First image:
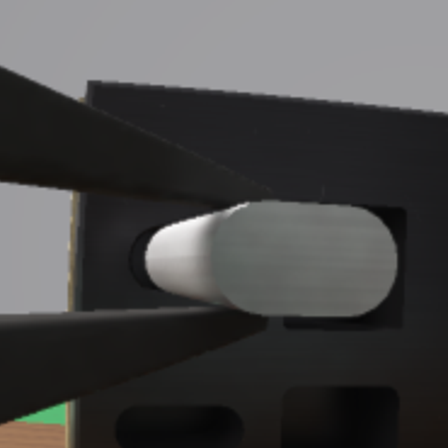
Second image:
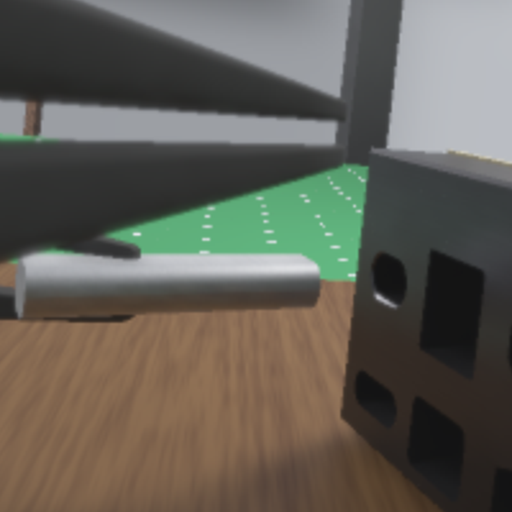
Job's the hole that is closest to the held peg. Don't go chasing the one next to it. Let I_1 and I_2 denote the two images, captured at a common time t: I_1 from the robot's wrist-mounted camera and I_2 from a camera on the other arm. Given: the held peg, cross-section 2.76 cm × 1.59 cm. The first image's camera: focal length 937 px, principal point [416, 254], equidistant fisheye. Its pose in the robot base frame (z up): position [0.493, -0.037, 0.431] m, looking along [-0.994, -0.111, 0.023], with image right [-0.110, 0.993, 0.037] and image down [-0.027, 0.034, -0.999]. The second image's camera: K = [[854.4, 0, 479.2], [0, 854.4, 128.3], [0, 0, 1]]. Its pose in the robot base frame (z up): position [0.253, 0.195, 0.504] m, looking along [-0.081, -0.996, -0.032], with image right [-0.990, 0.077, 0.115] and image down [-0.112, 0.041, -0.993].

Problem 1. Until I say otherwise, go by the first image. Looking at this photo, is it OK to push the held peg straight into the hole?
Yes. It's lined up and straight, so slide it straight in.
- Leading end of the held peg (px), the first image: [203, 260]
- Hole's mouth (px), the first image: [184, 260]
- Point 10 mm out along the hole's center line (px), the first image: [189, 260]
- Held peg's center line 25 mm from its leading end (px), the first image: [223, 260]
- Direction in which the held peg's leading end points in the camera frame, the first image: [-0.38, 0.01, 0.93]
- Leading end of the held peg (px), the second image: [305, 280]
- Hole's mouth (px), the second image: [388, 279]
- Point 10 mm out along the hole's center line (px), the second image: [363, 279]
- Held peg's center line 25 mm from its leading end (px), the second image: [236, 282]
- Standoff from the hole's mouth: 3.29 cm
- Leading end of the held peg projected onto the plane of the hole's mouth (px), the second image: [388, 279]
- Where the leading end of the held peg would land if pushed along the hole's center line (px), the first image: [184, 260]
